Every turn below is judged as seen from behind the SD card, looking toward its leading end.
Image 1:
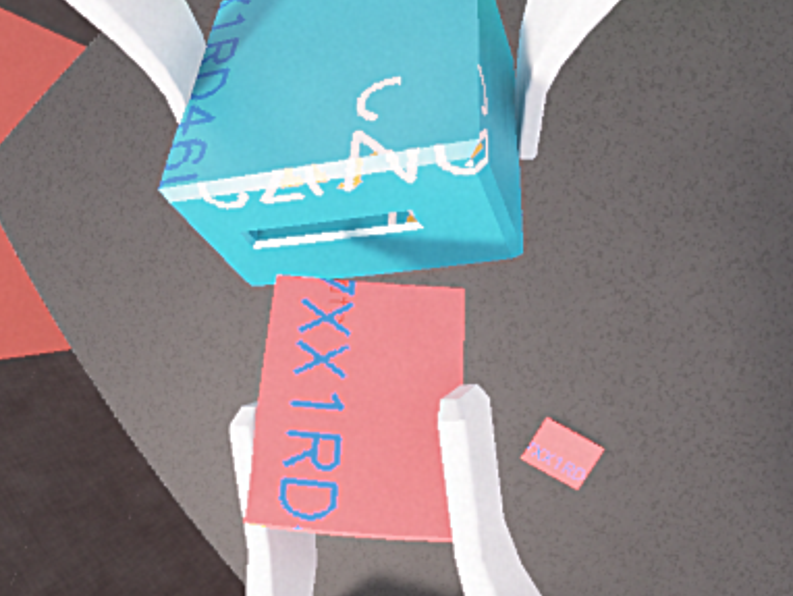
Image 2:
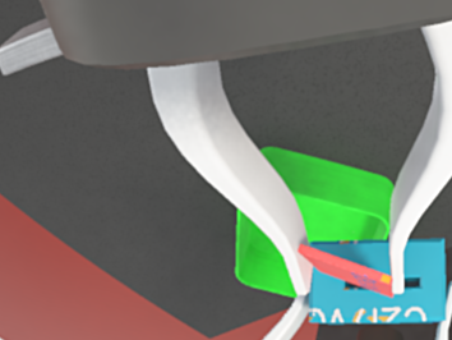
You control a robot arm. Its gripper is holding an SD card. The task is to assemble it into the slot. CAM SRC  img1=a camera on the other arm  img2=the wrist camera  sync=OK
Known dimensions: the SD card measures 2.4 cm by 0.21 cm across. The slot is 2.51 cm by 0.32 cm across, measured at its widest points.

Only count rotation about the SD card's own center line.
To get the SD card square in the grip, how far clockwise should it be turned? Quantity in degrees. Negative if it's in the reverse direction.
-21
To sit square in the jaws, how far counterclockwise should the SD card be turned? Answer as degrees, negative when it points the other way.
+21
